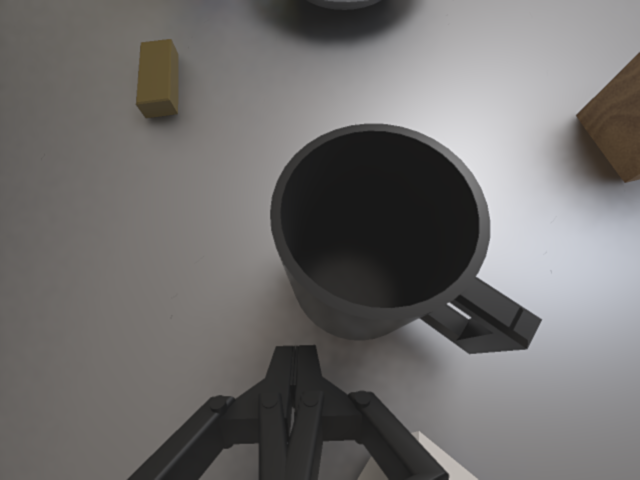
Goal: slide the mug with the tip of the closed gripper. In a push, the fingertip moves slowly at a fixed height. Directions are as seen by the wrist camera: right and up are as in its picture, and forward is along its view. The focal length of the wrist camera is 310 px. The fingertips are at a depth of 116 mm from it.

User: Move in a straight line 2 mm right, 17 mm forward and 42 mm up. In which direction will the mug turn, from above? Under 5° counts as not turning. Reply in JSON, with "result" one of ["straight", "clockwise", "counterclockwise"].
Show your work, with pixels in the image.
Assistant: The push goes from (296, 357) to (304, 245).
In the image, it goes mostly up.
The center of mass is at (374, 260). Projected to the push's height, it's at (378, 250).
The push's line passes left of the center of mass.
Pushing up, left of the center of mass, turns it clockwise.
Answer: {"result": "clockwise"}
